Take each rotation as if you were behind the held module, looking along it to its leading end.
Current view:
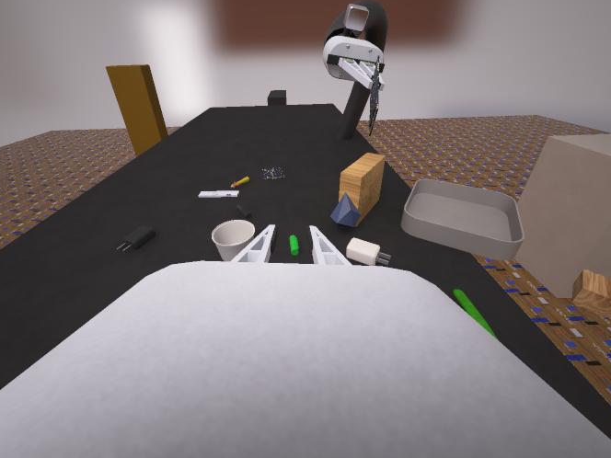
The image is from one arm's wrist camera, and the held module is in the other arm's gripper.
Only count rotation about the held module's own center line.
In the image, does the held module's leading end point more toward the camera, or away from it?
toward
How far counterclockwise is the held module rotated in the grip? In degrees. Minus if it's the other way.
-15.8
